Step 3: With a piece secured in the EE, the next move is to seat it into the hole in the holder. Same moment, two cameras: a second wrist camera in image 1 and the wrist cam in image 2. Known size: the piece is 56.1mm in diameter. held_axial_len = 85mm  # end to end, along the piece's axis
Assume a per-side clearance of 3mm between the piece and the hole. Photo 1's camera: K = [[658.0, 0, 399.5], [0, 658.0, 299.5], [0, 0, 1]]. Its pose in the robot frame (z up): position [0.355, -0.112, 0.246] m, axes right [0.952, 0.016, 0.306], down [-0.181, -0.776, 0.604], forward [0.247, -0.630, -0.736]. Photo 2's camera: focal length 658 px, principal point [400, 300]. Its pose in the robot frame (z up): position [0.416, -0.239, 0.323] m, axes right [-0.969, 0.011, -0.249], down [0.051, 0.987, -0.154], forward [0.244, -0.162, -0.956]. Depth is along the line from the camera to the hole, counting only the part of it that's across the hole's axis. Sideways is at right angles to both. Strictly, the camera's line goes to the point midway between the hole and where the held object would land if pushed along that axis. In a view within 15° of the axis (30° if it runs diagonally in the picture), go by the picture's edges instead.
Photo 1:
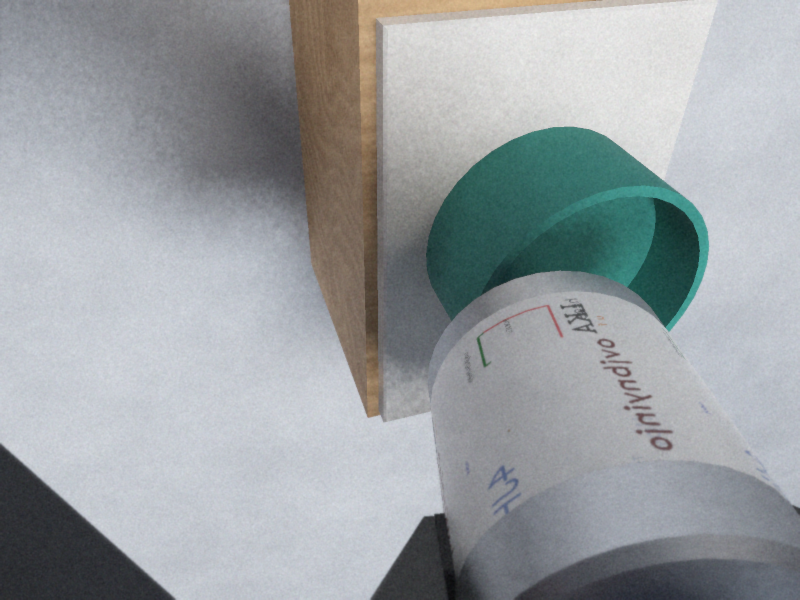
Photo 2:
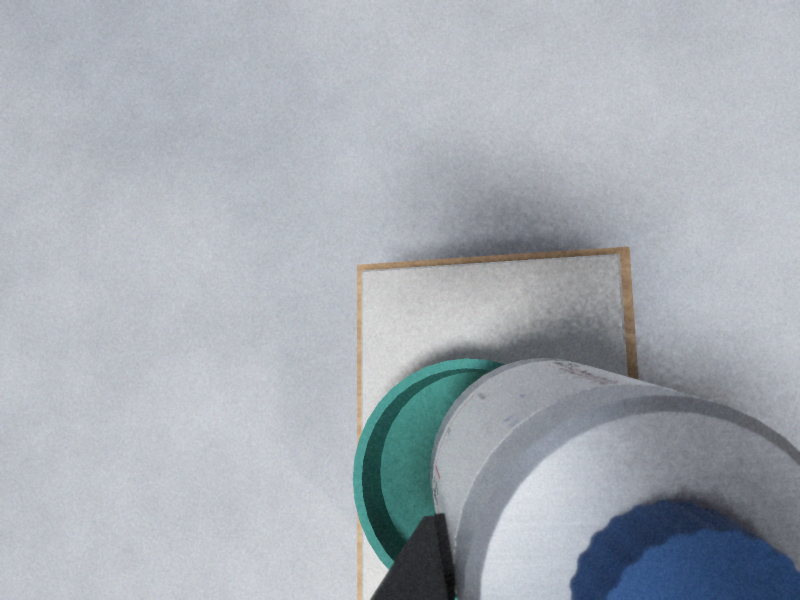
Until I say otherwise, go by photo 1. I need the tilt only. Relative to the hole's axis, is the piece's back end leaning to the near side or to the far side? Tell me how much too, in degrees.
Near side, 16°
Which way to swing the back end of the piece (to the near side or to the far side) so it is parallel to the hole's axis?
Far side
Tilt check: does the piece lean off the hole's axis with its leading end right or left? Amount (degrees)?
Right, 7°
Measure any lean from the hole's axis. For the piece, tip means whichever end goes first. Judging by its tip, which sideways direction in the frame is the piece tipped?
Right
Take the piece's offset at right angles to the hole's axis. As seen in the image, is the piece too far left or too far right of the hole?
Too far left
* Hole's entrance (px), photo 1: [592, 303]
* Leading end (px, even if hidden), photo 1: [544, 371]
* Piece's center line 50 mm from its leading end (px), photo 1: [611, 545]
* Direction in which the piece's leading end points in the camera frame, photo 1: [-0.04, -0.51, 0.86]
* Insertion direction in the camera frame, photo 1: [-0.31, -0.60, 0.74]
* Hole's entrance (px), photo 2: [469, 481]
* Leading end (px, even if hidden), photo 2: [542, 470]
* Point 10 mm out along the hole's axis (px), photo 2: [463, 485]
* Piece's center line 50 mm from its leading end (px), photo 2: [611, 542]
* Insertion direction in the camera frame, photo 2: [0.25, 0.15, 0.96]
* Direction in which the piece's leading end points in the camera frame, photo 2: [-0.02, 0.01, 1.00]
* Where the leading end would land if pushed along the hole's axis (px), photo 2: [544, 465]
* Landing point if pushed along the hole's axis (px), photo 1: [517, 331]
